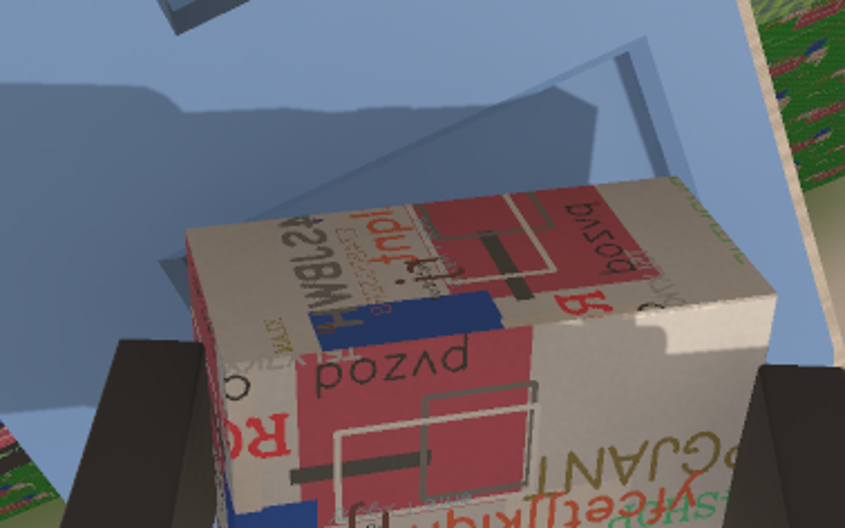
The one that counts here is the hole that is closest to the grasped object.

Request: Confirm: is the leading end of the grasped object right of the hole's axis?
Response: No

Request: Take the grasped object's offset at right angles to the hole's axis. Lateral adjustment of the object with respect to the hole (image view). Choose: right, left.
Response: Right

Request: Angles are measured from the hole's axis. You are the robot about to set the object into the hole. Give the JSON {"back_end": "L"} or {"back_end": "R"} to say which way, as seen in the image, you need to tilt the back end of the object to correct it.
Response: {"back_end": "L"}

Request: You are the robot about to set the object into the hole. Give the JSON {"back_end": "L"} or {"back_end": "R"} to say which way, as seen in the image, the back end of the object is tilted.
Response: {"back_end": "R"}

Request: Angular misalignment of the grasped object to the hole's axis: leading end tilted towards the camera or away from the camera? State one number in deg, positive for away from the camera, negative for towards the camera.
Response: 1

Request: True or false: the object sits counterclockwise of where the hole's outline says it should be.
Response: False.

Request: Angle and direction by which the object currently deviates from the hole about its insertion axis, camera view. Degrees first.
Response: 24° clockwise
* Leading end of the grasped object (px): (434, 332)
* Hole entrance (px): (457, 279)
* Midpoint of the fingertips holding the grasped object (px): (475, 436)
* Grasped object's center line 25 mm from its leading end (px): (500, 463)
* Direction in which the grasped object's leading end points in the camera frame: [-0.25, -0.60, 0.76]
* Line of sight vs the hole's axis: 34°
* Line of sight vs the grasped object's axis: 36°
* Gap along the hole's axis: 9.5 mm
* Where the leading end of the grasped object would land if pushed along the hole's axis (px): (420, 286)
